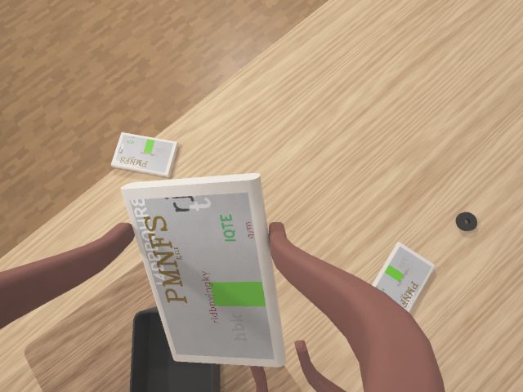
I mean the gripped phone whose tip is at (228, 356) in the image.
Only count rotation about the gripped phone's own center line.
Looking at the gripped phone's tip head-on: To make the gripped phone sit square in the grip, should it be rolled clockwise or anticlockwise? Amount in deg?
12 deg clockwise
